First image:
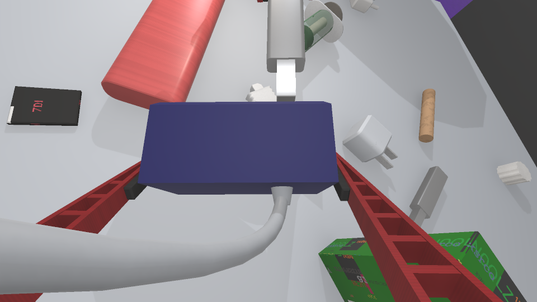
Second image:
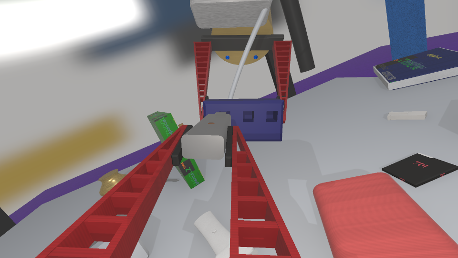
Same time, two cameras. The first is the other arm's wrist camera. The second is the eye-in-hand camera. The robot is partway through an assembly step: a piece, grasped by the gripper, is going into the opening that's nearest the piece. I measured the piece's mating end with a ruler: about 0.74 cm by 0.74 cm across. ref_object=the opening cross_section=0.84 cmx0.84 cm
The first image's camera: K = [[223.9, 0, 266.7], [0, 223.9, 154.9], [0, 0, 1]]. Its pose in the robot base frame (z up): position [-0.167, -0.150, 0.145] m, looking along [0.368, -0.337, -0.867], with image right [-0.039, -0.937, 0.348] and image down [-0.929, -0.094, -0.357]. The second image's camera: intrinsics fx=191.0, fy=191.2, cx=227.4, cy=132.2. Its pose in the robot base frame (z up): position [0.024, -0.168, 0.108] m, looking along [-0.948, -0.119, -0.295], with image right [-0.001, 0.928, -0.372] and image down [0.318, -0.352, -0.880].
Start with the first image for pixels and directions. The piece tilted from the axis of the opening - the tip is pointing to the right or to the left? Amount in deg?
1° left
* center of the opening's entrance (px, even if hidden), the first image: (280, 114)
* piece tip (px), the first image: (285, 101)
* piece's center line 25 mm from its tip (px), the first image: (285, 49)
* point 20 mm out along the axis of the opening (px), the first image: (279, 70)
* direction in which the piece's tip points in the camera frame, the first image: [-0.02, 0.96, -0.28]
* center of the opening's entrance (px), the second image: (224, 116)
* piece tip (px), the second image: (221, 117)
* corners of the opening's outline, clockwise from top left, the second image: (219, 111), (230, 111), (230, 122), (219, 122)
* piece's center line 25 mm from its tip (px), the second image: (217, 123)
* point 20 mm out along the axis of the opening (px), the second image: (223, 121)
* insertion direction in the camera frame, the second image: [0.04, -0.23, 0.97]
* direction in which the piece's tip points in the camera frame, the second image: [0.06, -0.23, 0.97]
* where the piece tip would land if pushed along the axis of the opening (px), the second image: (221, 116)
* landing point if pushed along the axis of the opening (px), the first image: (286, 113)

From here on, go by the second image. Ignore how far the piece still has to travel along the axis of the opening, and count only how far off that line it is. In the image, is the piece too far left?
Yes

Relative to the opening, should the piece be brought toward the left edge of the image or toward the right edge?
It should be brought toward the right edge.
